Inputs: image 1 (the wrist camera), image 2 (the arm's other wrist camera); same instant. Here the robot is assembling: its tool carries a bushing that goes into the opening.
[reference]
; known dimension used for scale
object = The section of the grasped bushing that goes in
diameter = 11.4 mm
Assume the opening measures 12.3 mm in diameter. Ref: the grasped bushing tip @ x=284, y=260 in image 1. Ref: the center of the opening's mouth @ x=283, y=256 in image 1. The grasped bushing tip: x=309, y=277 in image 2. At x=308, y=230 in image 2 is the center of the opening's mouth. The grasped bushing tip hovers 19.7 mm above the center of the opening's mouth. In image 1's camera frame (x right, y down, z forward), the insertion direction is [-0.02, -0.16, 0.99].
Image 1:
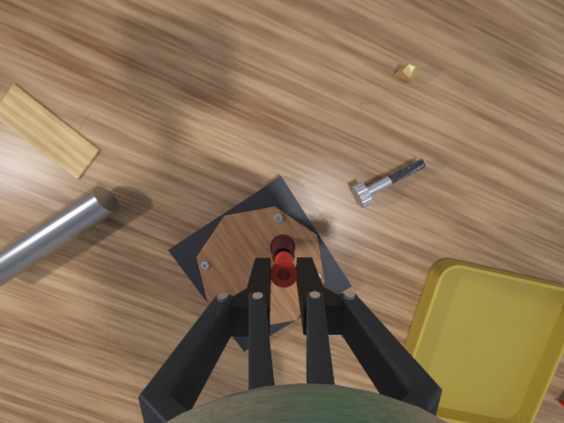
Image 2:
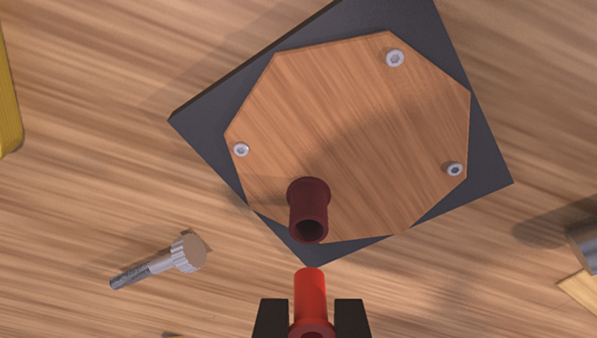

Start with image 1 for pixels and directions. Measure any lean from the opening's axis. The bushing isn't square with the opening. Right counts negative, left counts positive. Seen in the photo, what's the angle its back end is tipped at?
1.9°
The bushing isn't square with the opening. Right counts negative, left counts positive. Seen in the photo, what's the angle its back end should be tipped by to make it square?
-1.9°
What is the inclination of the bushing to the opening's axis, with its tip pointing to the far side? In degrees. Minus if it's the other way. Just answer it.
0.0
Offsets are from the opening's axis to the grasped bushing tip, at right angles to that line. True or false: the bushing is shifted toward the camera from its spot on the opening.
True
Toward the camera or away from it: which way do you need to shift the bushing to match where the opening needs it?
Away
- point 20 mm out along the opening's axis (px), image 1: x=284, y=266
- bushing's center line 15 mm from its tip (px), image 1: x=283, y=268
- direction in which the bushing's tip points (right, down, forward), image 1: [0.01, -0.17, 0.99]
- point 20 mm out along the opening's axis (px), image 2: x=308, y=270
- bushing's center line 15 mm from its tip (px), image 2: x=310, y=313
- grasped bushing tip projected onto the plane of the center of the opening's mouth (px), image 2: x=309, y=238
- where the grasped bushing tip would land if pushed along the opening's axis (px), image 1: x=283, y=250
